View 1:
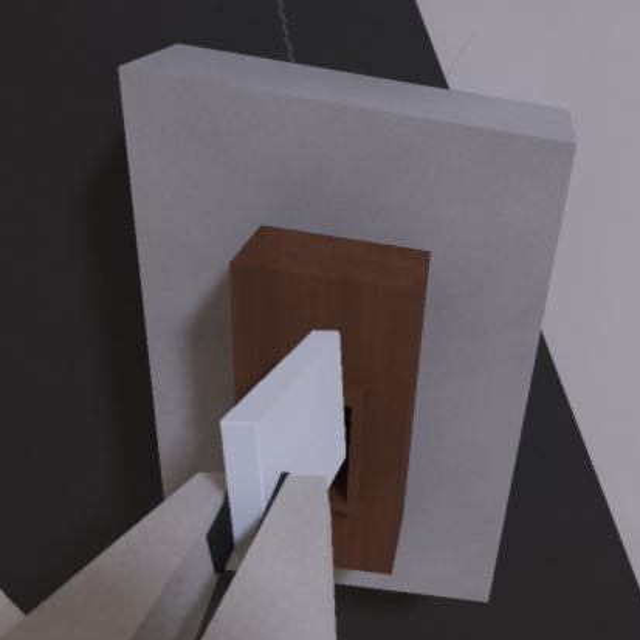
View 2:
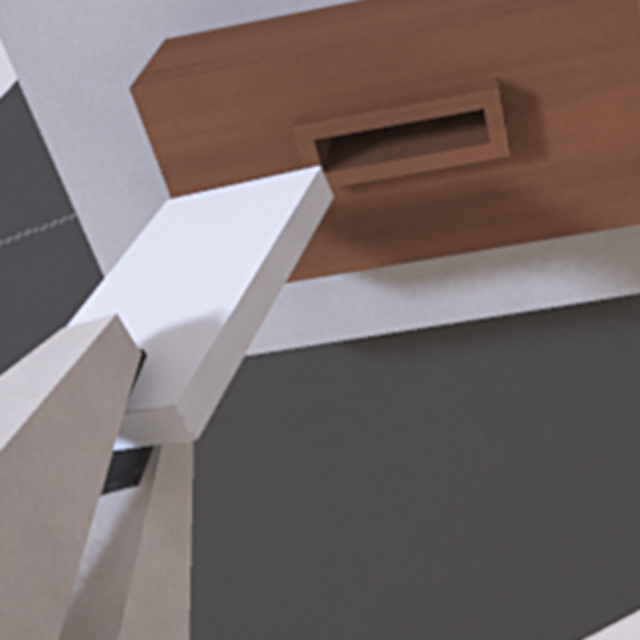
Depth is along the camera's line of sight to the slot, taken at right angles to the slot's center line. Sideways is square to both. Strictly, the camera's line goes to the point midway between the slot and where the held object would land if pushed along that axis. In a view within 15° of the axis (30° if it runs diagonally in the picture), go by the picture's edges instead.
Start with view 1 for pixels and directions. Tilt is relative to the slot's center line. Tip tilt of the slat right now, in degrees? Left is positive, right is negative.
-4.9°

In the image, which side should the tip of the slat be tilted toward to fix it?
Left

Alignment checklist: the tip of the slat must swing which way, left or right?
left

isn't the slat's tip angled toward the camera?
no

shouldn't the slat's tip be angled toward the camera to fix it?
yes

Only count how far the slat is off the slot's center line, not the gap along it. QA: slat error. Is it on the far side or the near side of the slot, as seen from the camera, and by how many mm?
Near side, 20.1 mm

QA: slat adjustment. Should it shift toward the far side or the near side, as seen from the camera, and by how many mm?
Far side, 20.1 mm

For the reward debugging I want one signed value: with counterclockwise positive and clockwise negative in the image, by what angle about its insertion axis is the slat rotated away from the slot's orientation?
7.3°
